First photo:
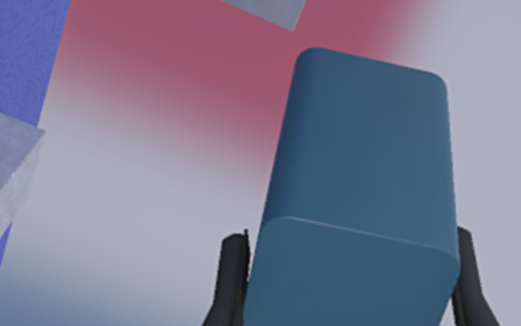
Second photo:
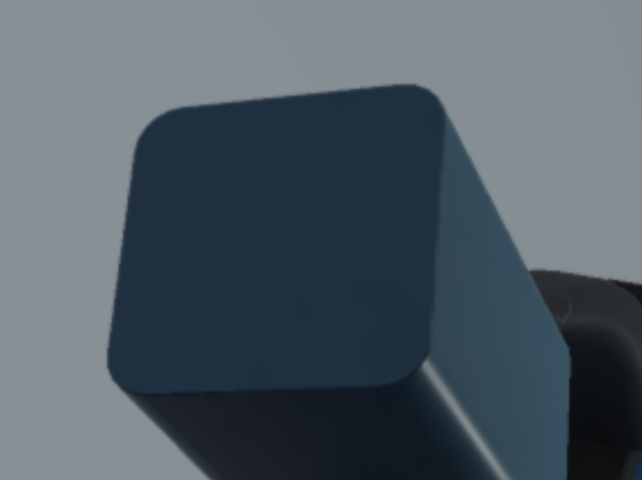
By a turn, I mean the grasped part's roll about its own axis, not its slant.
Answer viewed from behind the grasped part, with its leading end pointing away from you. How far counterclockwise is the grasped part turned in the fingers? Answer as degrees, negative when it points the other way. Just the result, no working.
-14
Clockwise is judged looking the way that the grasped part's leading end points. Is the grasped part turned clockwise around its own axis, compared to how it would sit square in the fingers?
yes
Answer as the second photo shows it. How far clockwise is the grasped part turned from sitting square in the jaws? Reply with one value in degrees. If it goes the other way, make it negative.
-14
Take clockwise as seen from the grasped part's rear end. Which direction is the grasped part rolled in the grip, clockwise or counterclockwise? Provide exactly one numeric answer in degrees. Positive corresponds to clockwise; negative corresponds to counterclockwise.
14
